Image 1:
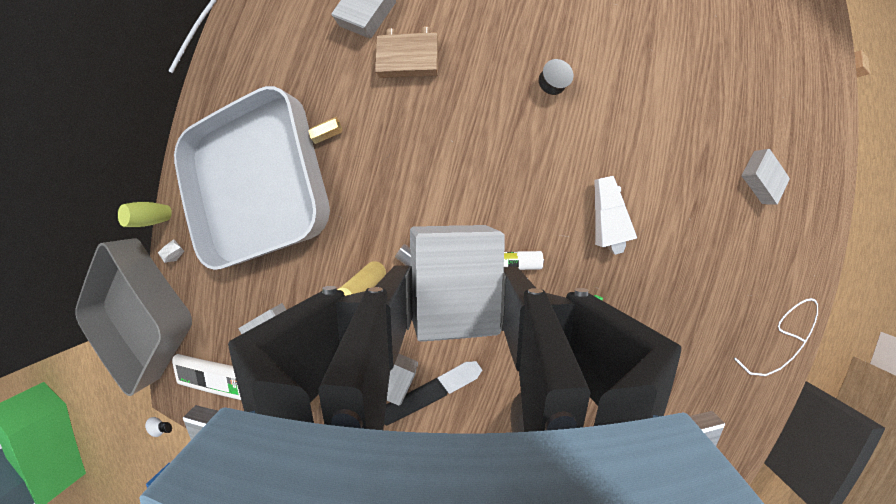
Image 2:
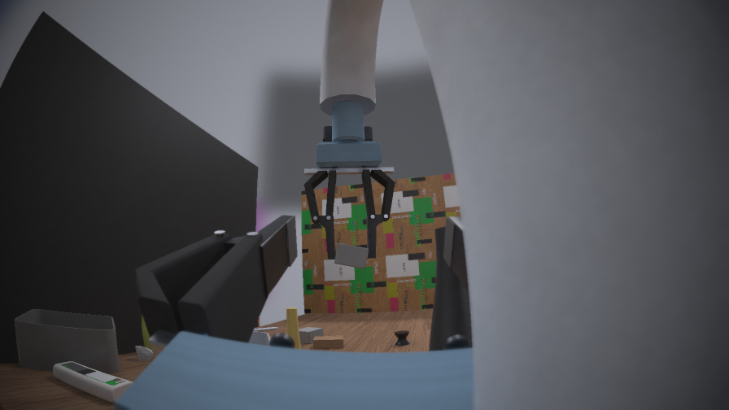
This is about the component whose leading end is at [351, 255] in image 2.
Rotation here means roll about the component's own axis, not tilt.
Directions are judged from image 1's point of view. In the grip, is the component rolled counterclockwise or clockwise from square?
Counterclockwise
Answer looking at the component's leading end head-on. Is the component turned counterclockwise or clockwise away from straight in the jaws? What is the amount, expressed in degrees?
Clockwise, 12°
